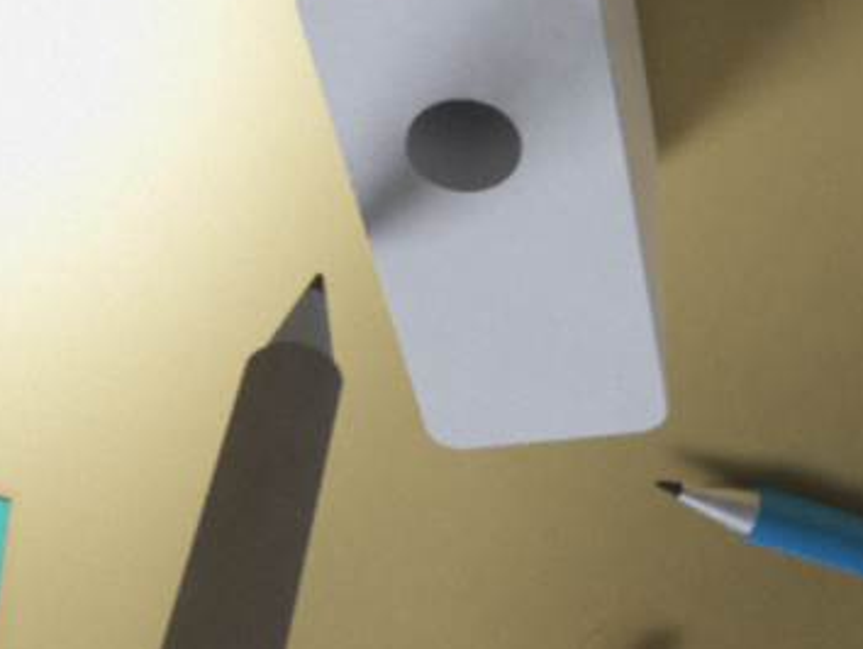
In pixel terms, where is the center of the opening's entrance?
[464, 146]

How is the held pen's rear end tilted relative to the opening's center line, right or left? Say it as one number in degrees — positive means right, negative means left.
0

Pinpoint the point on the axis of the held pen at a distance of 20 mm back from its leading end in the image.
[286, 406]

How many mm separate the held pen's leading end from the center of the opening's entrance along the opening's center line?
2 mm

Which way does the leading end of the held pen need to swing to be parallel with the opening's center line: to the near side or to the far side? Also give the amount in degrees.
Near side, 1°

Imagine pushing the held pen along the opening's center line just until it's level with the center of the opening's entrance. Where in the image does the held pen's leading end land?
[321, 266]

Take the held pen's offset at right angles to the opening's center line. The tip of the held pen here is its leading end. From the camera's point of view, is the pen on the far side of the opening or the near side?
The far side

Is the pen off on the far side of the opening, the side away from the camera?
Yes

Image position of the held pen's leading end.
[319, 276]

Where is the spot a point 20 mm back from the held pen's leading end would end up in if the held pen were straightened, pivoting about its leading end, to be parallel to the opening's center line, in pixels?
[287, 408]

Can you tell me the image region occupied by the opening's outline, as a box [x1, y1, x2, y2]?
[405, 98, 522, 192]
